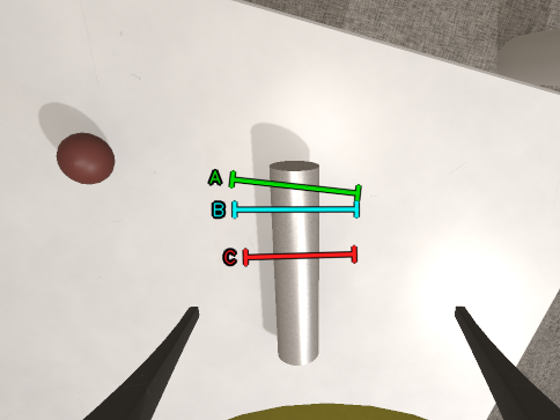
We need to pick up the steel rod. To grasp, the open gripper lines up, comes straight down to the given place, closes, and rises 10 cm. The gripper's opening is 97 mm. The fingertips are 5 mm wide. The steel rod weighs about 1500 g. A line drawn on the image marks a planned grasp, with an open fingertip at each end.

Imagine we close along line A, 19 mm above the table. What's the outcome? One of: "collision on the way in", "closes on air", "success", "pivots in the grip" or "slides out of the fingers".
pivots in the grip
